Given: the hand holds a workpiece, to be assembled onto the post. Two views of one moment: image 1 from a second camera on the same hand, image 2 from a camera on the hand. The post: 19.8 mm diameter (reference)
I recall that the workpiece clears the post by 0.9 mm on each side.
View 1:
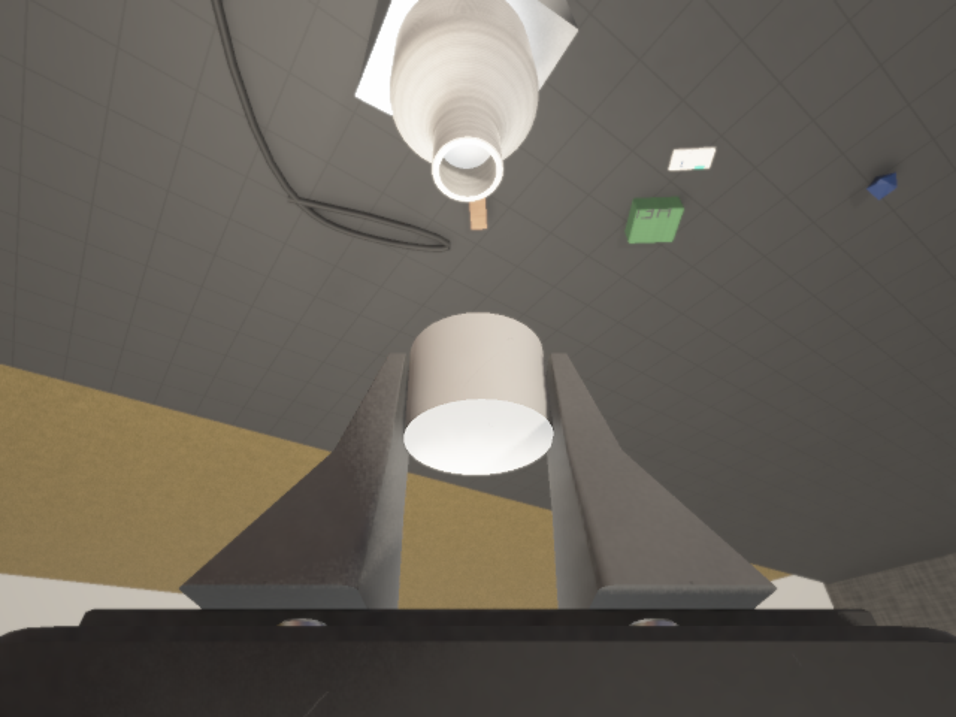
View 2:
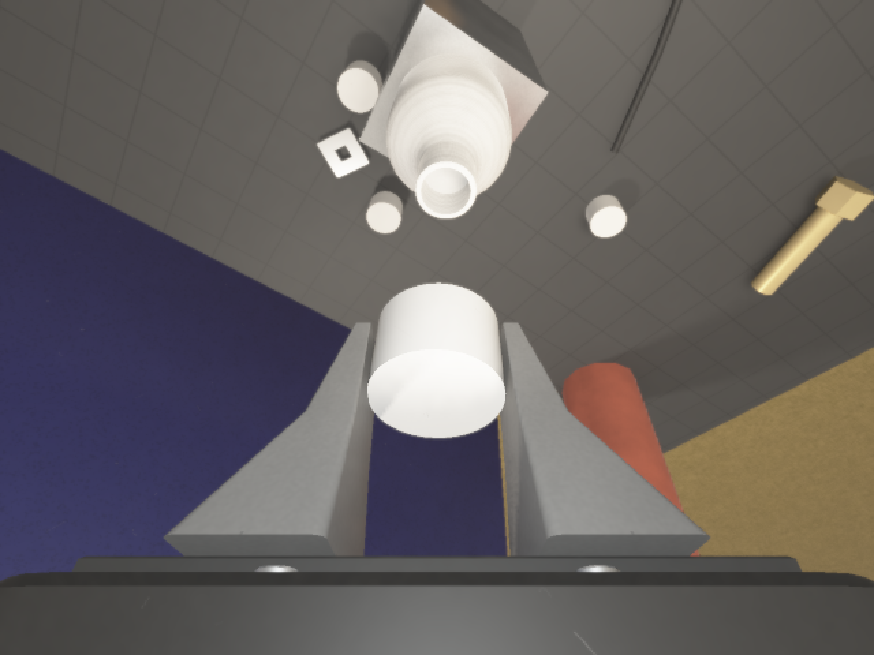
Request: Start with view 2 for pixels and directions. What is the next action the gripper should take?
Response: It's lined up and straight, so push it straight on.
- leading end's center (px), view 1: x=476, y=357
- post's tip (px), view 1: x=467, y=171
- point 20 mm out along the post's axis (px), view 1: x=469, y=215
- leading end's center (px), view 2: x=438, y=330
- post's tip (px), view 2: x=445, y=191
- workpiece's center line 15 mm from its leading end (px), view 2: x=436, y=382
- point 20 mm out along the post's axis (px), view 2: x=444, y=223
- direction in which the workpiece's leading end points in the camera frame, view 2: [0.02, -0.68, 0.74]
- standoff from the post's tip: 0.0663 m
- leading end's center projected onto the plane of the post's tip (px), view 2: x=445, y=191
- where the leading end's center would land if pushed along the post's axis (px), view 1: x=467, y=171
